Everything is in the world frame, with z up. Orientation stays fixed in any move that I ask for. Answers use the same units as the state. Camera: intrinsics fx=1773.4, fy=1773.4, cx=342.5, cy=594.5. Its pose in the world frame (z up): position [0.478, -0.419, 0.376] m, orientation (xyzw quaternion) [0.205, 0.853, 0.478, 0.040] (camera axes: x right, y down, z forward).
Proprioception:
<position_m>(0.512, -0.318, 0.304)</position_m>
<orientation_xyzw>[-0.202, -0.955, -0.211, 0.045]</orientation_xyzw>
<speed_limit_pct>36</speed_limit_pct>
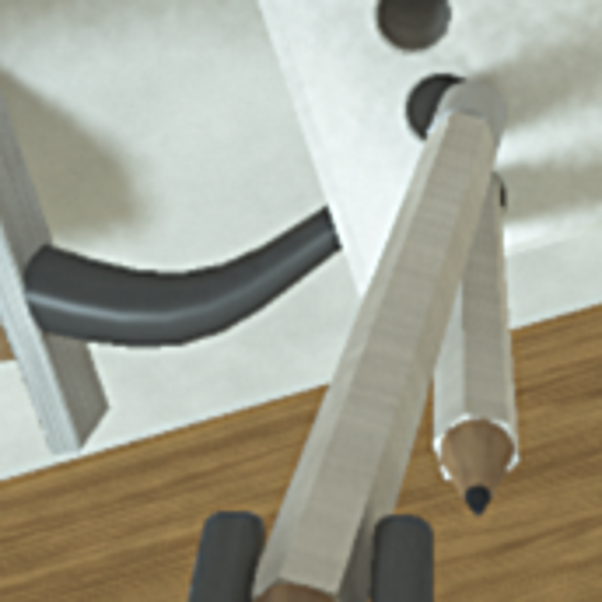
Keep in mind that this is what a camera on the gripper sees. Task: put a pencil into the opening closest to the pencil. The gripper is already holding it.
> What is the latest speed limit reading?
36%
